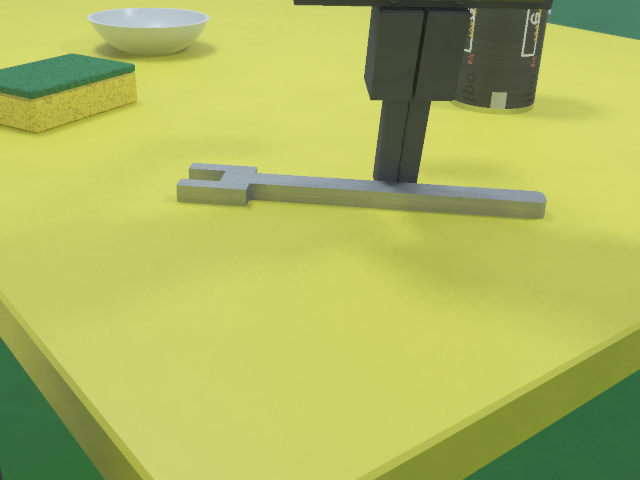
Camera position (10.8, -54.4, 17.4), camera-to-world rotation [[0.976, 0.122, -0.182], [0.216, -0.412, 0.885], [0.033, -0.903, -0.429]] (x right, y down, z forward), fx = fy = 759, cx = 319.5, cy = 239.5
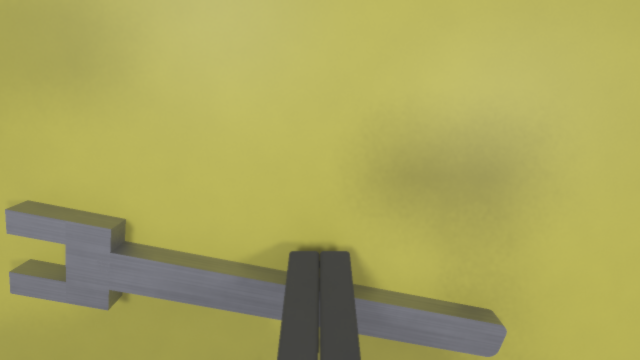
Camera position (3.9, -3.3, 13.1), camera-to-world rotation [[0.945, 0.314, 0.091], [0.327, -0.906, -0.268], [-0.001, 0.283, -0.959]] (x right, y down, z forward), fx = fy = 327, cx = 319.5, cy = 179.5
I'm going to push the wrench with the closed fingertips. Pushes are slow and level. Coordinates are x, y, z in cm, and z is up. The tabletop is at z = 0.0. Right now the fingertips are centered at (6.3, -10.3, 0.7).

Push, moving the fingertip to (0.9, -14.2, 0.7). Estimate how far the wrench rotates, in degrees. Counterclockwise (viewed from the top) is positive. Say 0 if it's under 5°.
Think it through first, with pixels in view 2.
The push goes from (319, 263) to (177, 302).
In view 2, it goes mostly left.
The center of mass is at (245, 288).
The push's line passes through the center of mass.
Pushing left, through the center of mass, slides it with almost no turn.
Answer: 0

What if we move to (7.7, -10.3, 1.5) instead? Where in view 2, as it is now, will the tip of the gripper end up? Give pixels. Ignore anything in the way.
(353, 284)

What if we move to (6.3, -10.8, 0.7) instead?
(315, 273)

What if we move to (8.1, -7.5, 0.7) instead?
(383, 220)

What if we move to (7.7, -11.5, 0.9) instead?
(340, 300)
